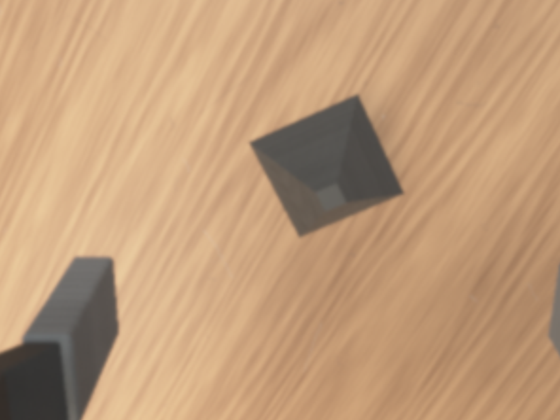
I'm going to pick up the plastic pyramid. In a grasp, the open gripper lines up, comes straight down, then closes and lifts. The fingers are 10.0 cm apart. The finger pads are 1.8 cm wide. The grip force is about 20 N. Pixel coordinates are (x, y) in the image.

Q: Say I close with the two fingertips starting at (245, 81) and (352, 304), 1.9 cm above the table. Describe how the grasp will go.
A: It slips out of the fingers as they lift.
